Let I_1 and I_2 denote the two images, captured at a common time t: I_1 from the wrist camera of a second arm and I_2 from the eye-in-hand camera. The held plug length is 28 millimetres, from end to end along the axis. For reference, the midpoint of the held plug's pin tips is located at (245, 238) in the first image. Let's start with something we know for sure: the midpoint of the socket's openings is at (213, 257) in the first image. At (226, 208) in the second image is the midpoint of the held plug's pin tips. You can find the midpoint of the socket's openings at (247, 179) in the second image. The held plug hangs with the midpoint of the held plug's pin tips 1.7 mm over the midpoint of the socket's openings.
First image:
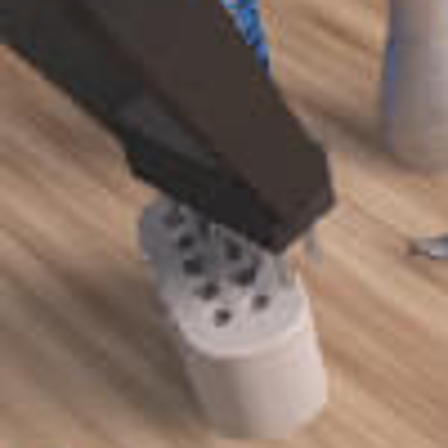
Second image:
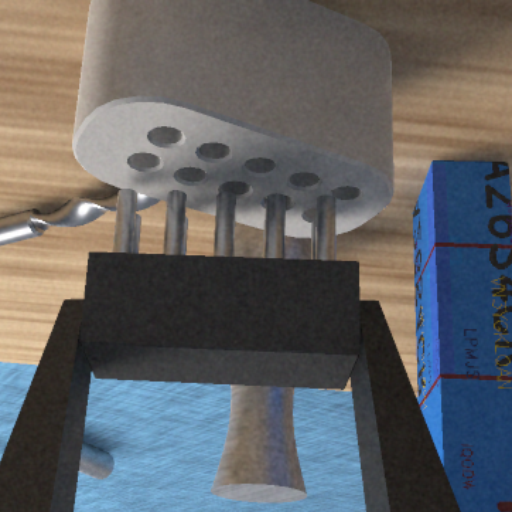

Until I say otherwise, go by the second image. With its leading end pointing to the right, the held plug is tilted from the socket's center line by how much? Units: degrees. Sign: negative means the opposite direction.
0
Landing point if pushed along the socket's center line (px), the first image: (247, 244)
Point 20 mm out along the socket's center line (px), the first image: (190, 183)
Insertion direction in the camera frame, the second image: [0.06, -0.94, 0.35]
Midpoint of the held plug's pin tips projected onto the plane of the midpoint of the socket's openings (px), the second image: (226, 200)
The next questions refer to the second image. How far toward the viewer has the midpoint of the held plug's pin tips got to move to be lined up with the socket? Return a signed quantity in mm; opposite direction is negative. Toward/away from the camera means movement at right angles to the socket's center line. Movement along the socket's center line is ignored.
6.9
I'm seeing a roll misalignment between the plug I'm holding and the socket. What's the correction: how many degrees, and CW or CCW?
28° CW
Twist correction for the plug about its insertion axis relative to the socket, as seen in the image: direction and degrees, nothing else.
clockwise 28°
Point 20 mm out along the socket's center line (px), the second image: (242, 295)
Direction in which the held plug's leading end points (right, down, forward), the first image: [0.13, 0.55, 0.83]
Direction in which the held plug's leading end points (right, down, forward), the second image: [0.06, -0.93, 0.35]
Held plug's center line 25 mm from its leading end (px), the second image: (219, 350)
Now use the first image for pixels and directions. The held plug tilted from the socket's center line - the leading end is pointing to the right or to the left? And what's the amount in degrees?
0°
